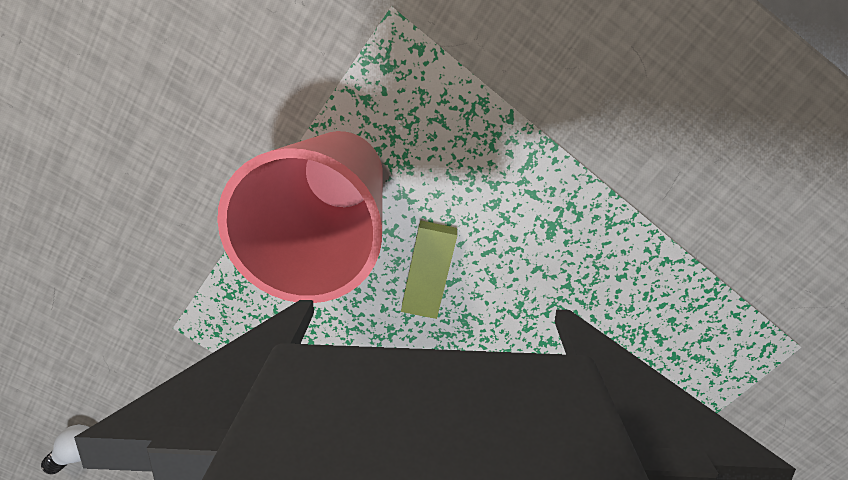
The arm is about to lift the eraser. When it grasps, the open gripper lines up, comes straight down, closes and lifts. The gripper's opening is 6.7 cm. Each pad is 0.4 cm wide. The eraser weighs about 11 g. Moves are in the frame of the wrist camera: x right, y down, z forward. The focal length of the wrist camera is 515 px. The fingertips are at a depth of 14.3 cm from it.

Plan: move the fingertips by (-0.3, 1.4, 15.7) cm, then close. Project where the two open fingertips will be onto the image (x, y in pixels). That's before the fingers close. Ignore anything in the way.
(366, 294) and (481, 299)

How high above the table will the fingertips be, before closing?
0.7 cm

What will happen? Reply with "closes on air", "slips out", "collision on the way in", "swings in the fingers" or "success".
success

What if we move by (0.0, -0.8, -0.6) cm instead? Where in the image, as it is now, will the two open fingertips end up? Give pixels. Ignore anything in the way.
(308, 277) and (561, 286)

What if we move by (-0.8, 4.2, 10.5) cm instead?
(343, 364) and (481, 370)

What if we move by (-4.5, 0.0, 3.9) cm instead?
(211, 291) and (400, 299)

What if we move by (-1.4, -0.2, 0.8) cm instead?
(271, 294) and (500, 303)

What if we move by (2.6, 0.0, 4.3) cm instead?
(411, 290) and (597, 297)

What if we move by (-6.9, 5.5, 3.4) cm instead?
(134, 452) and (327, 461)
